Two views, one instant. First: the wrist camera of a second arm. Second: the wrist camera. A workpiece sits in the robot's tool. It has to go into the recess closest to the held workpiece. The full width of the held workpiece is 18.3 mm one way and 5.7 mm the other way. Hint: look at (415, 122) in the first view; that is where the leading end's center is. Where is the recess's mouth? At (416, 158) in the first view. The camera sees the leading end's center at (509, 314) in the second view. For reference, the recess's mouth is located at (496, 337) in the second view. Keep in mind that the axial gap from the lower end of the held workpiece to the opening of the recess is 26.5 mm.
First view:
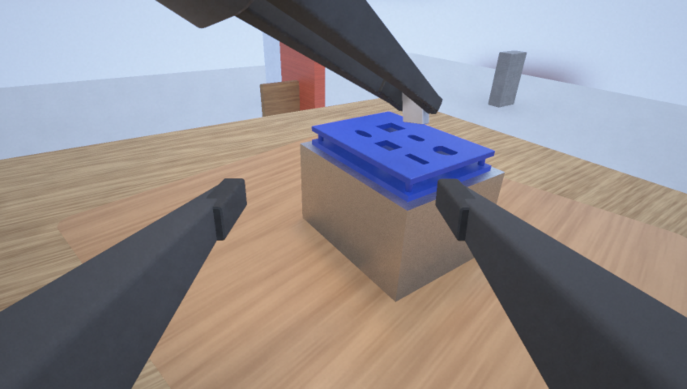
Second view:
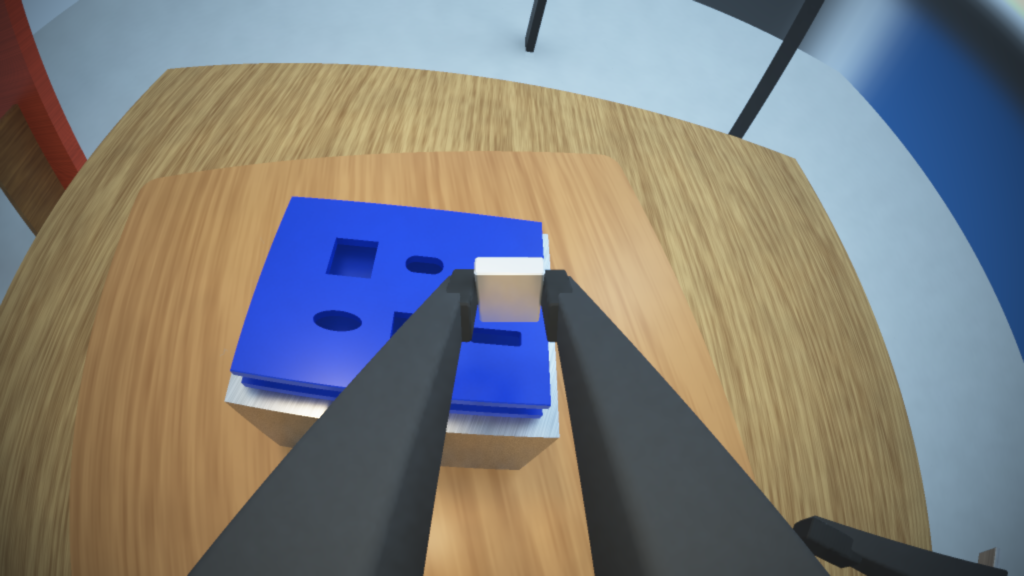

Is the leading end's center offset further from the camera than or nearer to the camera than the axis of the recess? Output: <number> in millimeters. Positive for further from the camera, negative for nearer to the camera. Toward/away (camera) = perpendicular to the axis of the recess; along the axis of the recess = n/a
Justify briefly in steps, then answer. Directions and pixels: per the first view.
The first view: leading end at (415, 122), recess at (416, 158)
The second view: leading end at (509, 314), recess at (496, 337)
Let g be the gap along the axis, d the offset away from the first view's camera, and s the offset to the right in the first view
s ≈ -3.8 mm
In the first view it looks 22.9 mm out along the axis: 0.92 g + 0.39 d = 22.9
In the second view it looks 1.5 mm across the axis (right is positive): -0.85 d + 0.53 s = 1.5
Solving: g = 26.6 mm, d = -4.1 mm
=> -4.1
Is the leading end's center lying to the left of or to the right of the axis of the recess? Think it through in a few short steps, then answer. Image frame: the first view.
Leading end at (415, 122), recess at (416, 158)
Gap along the axis ≈ 26.5 mm
Pushed straight in, it lands at (410, 160)
Its miss has a component of 5.6 px to the left
Scale that way ≈ 1.49 px/mm
Offset = 5.6 / 1.49 = 3.8 mm
=> Left
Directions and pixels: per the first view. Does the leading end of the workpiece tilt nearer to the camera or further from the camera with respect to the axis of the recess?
Nearer
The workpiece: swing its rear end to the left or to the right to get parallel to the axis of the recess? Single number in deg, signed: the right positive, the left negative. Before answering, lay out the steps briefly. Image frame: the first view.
Leading end at (415, 122)
10 mm back along its center line: (415, 106)
If it were straight, that would be at (417, 107)
The difference has a component of 2.3 px to the left
At about 1.61 px/mm, that's 2.3 / 1.61 = 1.4 mm
Its rear end leans asin(1.4 / 10) = 8° that way, so its leading end points to the right
=> 8
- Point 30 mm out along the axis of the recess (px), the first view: (422, 116)
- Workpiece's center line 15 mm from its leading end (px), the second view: (509, 288)
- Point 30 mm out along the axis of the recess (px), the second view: (511, 293)
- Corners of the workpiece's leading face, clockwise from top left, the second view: (481, 307), (537, 307), (537, 321), (481, 321)
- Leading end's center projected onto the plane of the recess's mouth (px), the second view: (496, 350)
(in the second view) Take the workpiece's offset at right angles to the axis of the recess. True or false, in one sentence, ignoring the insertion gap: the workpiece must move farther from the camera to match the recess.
True, it must move farther from the camera.
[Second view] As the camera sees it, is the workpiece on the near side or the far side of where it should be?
the near side
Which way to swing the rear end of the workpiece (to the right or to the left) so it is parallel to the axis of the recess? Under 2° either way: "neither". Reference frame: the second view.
Right
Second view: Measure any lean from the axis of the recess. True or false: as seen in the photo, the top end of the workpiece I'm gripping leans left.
True
